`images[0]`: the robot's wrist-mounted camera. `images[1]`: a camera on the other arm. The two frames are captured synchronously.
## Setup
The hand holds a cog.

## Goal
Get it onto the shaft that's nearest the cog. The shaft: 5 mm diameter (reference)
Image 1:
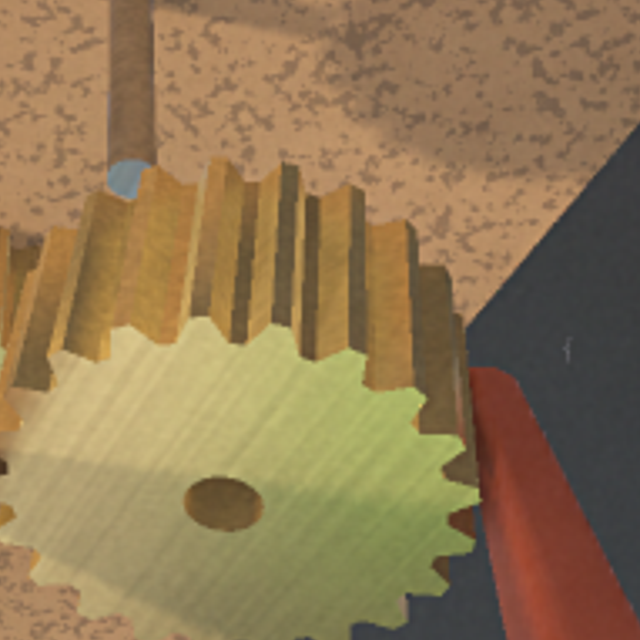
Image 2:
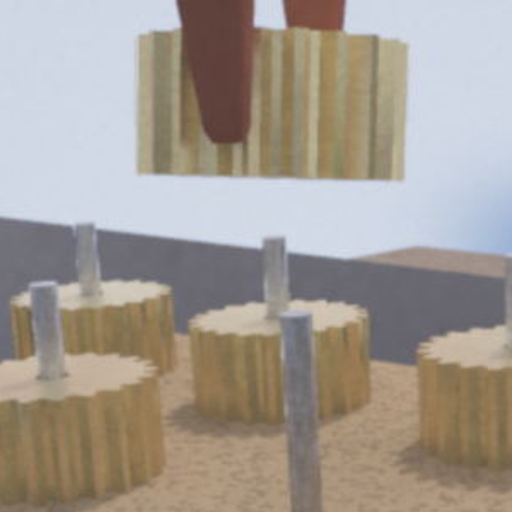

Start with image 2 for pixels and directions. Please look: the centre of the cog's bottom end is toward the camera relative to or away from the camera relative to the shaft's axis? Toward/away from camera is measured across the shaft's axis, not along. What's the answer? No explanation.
Toward

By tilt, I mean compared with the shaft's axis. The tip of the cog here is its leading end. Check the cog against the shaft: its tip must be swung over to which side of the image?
Right

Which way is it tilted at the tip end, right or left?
left

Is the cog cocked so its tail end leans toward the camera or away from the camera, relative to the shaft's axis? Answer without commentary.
Away

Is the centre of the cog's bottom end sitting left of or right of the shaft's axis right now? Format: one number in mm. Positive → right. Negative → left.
-2.6

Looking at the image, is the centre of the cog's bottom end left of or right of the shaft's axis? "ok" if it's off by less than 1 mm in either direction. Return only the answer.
Left
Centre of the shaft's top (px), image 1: [132, 179]
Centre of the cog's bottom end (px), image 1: [238, 335]
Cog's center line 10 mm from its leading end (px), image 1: [230, 420]
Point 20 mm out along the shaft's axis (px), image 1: [132, 325]
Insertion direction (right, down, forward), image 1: [0.01, -0.61, 0.79]
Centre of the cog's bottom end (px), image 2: [270, 177]
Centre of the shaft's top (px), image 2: [295, 313]
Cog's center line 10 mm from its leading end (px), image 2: [271, 105]
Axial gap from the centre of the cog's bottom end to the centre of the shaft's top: 21.4 mm
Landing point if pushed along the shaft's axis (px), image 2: [279, 325]
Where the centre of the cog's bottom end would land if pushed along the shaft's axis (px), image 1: [225, 176]

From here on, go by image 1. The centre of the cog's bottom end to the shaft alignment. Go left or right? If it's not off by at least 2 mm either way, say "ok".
Left
